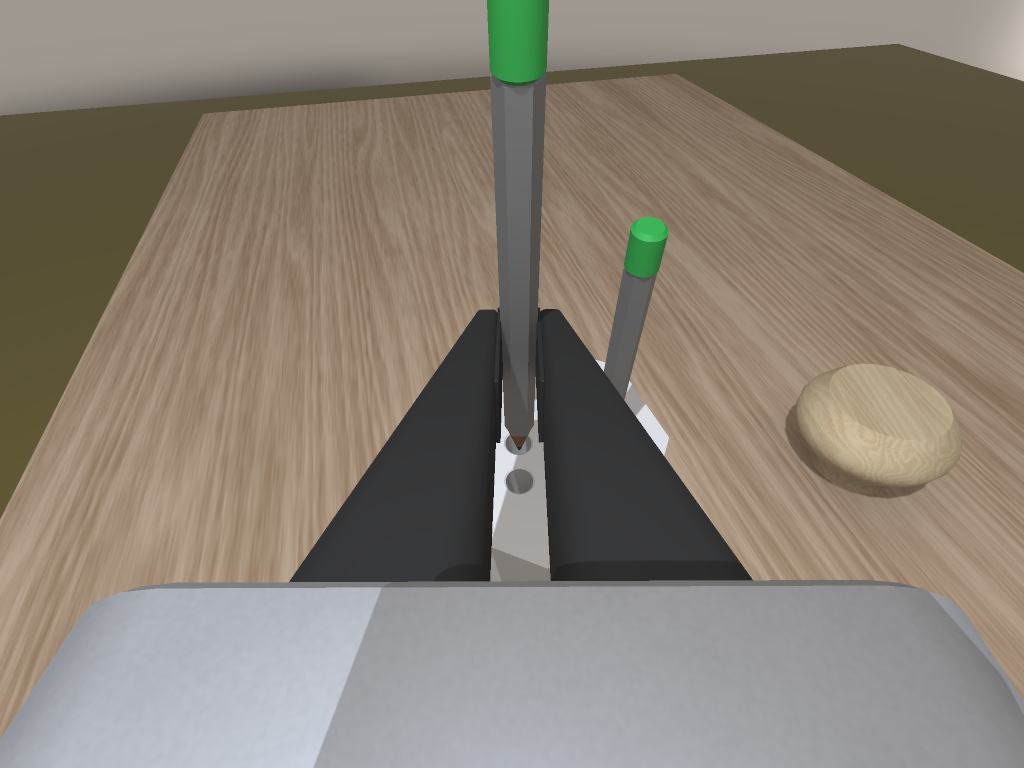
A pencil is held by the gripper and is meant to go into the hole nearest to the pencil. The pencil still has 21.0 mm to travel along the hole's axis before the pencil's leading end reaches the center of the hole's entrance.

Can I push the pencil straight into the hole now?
Yes. It's lined up and straight, so slide it straight in.
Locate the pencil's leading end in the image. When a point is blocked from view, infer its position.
(519, 449)
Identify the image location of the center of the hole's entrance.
(519, 480)
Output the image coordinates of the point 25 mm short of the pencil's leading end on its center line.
(519, 402)
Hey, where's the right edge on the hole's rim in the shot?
(533, 480)
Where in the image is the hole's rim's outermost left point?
(505, 480)
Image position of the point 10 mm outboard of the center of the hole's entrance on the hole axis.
(519, 466)
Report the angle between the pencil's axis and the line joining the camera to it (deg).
30
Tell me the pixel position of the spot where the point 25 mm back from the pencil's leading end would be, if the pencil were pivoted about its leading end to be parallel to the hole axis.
(518, 402)
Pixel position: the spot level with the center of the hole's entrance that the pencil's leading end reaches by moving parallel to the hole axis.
(519, 480)
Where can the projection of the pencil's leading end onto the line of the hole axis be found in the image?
(519, 448)
